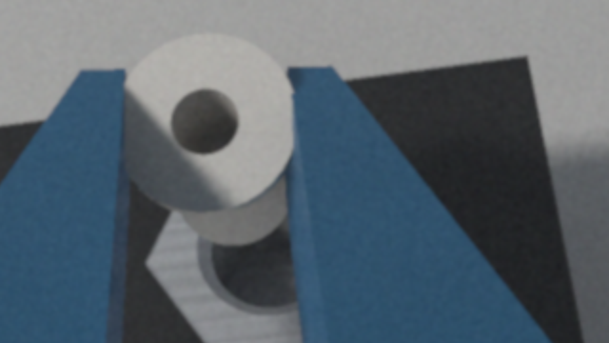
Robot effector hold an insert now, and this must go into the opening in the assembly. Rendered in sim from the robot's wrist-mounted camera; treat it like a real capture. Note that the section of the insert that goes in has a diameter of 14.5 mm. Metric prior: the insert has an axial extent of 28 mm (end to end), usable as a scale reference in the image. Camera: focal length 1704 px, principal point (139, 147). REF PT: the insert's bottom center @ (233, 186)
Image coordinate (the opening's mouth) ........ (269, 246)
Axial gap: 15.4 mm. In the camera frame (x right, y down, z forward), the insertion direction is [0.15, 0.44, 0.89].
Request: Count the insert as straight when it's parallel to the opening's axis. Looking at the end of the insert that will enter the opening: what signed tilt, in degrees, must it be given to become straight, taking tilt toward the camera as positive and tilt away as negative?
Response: 10°
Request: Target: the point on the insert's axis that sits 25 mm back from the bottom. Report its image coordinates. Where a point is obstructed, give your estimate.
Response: (208, 129)
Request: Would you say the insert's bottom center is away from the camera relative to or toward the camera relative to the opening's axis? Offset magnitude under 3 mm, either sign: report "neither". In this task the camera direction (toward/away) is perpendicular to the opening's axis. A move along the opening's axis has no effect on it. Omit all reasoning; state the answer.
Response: neither
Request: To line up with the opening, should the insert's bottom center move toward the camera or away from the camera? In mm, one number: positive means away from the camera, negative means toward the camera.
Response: -2.1
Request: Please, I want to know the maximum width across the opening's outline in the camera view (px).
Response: 121 px
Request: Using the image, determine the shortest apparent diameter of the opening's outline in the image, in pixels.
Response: 111 px
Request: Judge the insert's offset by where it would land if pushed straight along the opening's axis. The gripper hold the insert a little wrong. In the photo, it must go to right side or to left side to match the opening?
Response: Right side
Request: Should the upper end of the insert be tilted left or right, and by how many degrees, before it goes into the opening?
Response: Right, 3 degrees
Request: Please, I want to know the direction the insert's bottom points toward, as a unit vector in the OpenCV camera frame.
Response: [0.16, 0.27, 0.95]
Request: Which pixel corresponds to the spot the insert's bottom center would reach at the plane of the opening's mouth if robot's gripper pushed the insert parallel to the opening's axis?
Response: (246, 236)
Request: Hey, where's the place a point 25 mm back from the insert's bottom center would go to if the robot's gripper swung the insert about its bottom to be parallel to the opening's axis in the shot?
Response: (210, 89)
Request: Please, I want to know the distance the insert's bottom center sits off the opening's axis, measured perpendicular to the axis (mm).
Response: 3.4 mm
